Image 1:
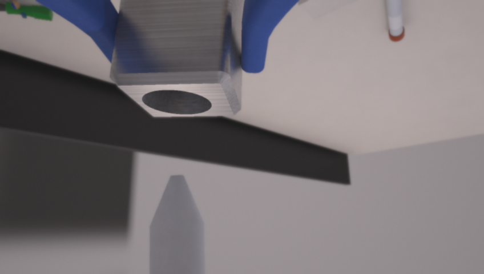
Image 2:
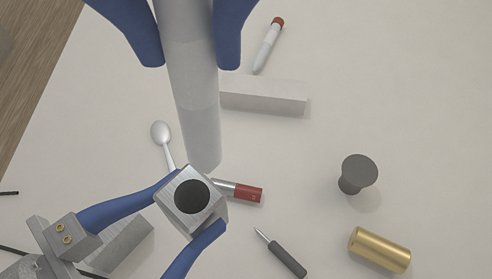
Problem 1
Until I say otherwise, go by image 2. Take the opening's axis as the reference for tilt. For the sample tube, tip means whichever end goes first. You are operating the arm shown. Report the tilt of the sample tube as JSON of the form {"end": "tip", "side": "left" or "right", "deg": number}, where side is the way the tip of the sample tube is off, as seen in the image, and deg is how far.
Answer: {"end": "tip", "side": "left", "deg": 3}
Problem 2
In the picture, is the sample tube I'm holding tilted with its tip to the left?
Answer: Yes
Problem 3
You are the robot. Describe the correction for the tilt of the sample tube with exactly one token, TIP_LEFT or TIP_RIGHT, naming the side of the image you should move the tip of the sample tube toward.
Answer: TIP_RIGHT
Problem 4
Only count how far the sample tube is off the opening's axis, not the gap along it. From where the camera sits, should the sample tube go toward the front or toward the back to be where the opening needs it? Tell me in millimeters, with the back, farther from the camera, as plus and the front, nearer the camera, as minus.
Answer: -3.4 mm
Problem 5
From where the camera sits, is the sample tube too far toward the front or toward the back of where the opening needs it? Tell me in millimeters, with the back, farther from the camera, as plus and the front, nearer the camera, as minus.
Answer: +3.4 mm
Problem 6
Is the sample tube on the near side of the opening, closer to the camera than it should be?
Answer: No
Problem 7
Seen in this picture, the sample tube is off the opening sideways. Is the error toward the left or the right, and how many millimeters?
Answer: Toward the right, 10.9 mm
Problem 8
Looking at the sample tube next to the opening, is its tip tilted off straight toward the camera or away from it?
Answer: Its tip is tilted off toward the camera.
